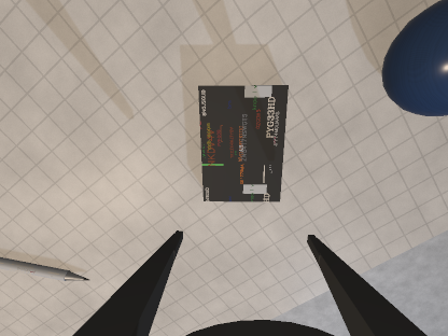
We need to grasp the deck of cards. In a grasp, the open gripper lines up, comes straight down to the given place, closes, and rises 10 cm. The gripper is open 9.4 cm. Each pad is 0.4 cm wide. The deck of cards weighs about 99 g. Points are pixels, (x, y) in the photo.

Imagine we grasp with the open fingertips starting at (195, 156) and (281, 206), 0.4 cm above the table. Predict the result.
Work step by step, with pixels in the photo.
Way in: clear.
The fingers overlap it by 1.5 cm from their tips.
They meet a corner or a slope.
That's too steep for friction to hold.
Answer: It slips out as the fingers close.
